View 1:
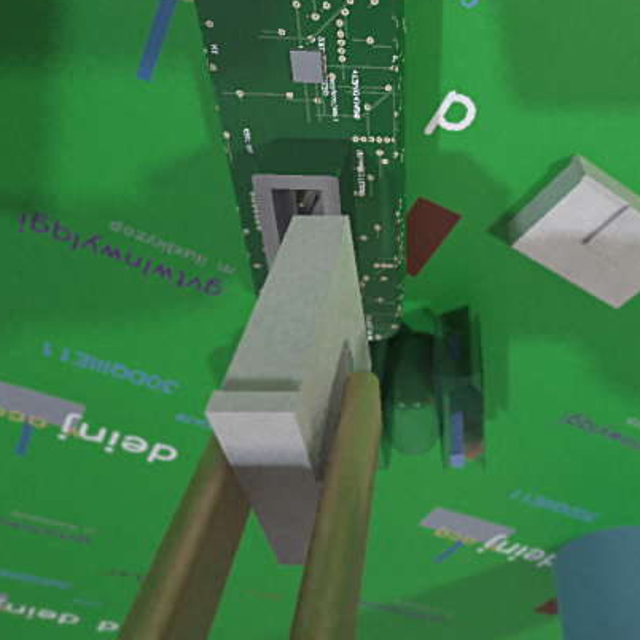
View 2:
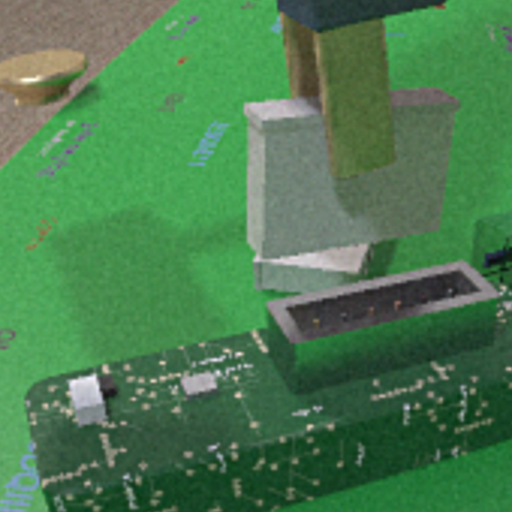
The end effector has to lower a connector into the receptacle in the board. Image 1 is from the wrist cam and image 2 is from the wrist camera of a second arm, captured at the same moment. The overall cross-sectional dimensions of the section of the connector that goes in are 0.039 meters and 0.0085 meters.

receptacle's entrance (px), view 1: [307, 269]
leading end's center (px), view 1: [337, 297]
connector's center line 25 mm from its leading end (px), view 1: [294, 467]
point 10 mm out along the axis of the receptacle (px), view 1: [292, 312]
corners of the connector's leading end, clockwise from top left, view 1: [293, 214], [348, 214], [371, 363], [327, 363]
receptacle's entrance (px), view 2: [385, 298]
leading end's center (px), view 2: [345, 236]
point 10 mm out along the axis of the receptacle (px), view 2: [387, 255]
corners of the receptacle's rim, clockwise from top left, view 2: [284, 307], [459, 269], [481, 291], [301, 332]
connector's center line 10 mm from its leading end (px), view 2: [349, 191]
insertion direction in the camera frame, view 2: [-0.01, 0.81, 0.58]
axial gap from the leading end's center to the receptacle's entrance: 1.10 cm
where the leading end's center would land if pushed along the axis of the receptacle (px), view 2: [344, 282]
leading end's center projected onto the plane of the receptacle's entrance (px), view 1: [349, 250]
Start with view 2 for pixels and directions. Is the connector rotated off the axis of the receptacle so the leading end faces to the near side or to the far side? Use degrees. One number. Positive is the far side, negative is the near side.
-1
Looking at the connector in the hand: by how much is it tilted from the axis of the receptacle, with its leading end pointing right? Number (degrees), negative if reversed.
-3
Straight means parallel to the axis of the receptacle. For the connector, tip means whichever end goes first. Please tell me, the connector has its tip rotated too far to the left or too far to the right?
Too far to the left.
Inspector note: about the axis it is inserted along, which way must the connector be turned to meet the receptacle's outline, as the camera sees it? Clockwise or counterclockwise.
clockwise
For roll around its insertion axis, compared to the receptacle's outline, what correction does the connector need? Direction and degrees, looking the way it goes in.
Clockwise 3°
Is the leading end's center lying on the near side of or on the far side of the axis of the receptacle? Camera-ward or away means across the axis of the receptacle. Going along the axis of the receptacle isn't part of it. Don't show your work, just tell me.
far side
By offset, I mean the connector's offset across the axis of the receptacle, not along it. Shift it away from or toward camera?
Toward
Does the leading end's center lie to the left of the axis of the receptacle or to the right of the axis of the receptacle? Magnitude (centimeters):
left, 0.85 cm
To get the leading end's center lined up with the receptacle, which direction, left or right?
right
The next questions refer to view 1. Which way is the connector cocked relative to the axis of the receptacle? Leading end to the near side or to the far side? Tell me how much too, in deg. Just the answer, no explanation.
near side, 3°
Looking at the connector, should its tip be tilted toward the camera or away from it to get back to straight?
away
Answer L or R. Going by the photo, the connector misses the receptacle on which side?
R
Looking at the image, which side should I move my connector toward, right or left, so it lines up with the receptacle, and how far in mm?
Left, 6.8 mm
